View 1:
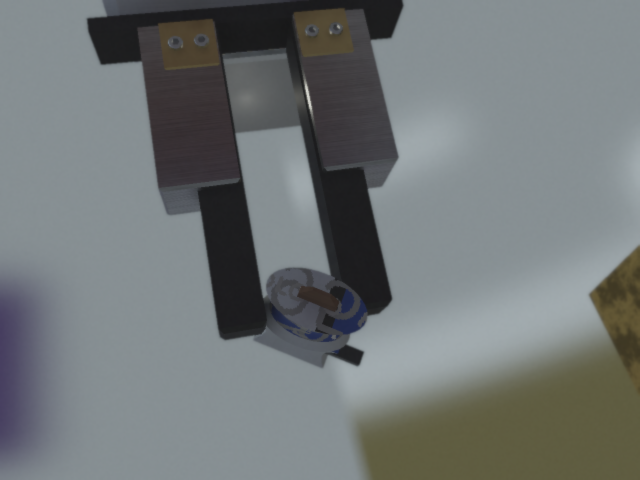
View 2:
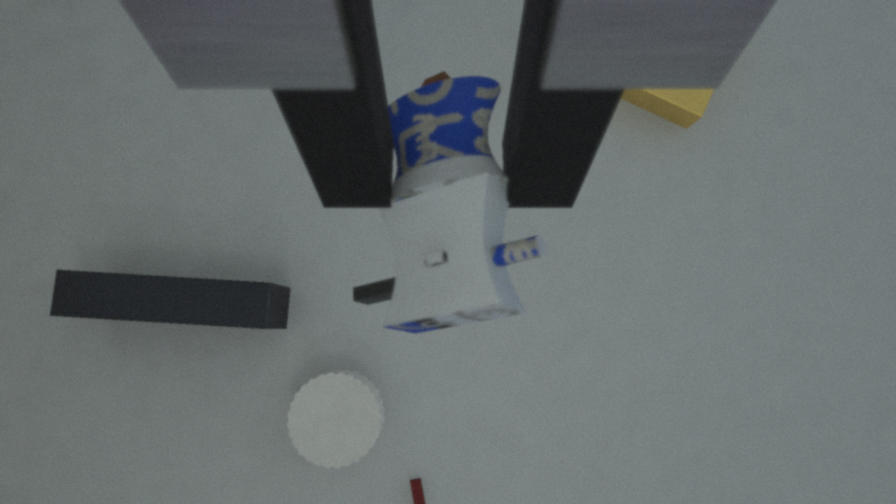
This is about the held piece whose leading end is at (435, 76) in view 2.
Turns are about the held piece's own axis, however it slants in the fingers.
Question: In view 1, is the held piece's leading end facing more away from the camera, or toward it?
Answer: Toward

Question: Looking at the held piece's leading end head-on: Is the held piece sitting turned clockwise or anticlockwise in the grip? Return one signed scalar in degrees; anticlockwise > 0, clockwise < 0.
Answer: -32

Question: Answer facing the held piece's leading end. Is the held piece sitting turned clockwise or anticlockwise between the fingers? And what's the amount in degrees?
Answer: 32° clockwise
